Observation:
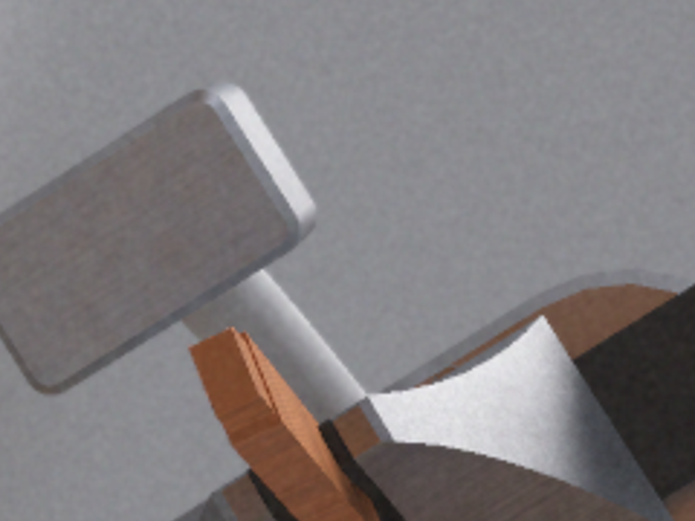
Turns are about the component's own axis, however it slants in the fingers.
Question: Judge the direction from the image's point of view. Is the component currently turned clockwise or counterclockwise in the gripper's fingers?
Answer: clockwise
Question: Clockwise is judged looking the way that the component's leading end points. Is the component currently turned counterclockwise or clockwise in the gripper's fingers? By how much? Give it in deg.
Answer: counterclockwise, 7°
